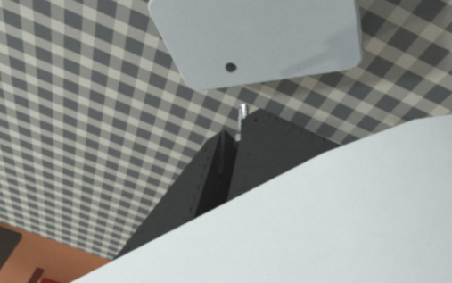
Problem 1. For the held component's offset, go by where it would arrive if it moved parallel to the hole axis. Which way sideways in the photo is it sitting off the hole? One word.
right
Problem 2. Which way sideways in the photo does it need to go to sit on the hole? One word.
left
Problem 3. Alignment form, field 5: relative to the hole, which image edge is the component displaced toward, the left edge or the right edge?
Right edge
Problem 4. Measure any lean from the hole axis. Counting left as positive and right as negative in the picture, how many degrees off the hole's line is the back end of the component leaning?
-8°
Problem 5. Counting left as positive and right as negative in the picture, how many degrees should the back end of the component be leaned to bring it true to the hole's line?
8°
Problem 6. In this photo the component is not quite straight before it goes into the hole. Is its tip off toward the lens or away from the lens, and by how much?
Away from the lens, 11°
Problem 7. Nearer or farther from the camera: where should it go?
nearer
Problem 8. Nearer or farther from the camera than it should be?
farther
